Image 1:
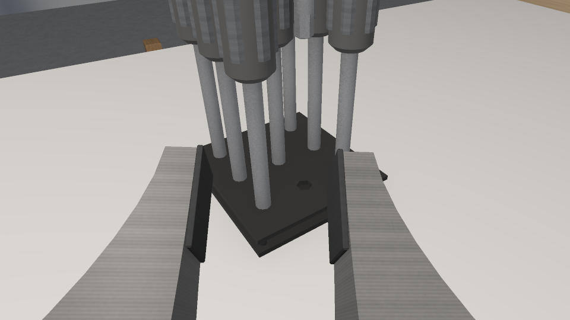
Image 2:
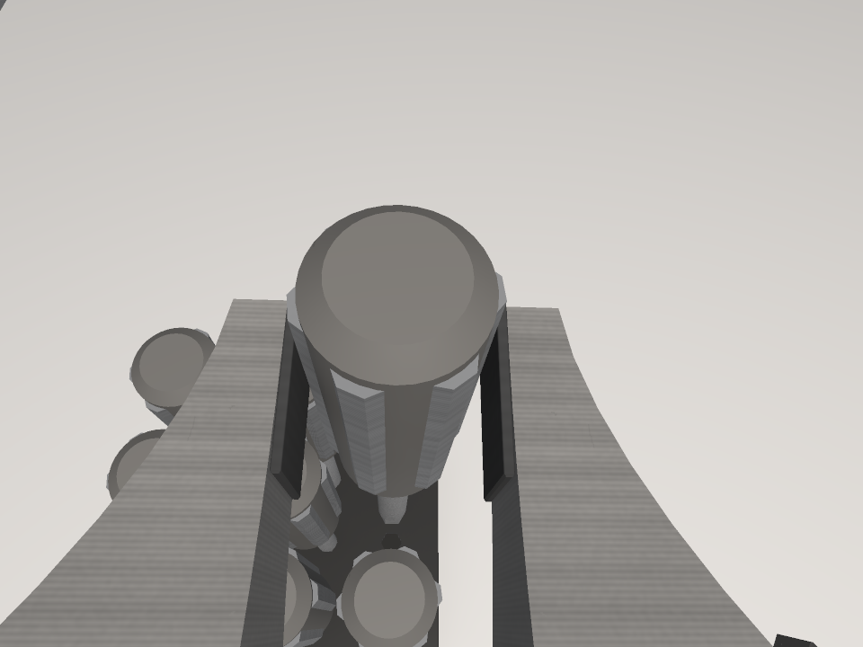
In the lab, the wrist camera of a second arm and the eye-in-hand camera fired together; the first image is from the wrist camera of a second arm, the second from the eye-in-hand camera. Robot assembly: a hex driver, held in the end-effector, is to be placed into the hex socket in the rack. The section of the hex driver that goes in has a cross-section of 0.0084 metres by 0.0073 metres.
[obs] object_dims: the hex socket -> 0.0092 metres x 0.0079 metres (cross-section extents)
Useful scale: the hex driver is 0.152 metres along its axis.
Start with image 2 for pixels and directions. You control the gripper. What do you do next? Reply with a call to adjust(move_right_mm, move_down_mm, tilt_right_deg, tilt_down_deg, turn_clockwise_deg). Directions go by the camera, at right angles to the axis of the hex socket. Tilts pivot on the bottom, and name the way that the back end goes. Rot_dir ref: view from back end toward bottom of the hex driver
adjust(0.0, 0.0, 0, 0, 0)
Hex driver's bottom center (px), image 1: [304, 36]
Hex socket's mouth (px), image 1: [304, 185]
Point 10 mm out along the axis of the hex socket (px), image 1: [304, 171]
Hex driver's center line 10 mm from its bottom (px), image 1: [303, 12]
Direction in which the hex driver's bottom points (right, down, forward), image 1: [0.02, 0.80, 0.60]
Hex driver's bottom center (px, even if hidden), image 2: [392, 512]
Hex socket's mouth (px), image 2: [391, 542]
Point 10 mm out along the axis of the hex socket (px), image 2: [391, 539]
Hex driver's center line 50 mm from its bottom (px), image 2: [392, 480]
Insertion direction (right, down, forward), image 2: [-0.06, 0.42, 0.91]
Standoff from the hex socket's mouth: 85.2 mm
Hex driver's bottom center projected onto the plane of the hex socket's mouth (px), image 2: [391, 542]
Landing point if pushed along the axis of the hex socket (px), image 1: [304, 185]
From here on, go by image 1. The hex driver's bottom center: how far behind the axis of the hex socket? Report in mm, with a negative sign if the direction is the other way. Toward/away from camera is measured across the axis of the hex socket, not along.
0.0
